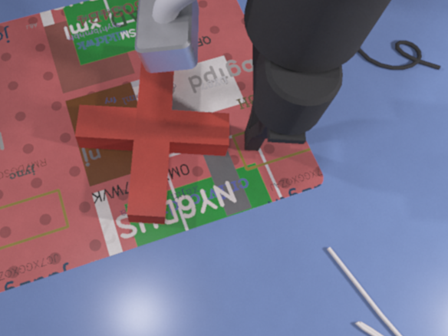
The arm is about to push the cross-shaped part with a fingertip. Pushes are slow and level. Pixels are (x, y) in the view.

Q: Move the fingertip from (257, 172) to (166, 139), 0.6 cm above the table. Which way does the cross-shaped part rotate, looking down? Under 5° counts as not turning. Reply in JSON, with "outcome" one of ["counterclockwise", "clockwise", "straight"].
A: {"outcome": "counterclockwise"}
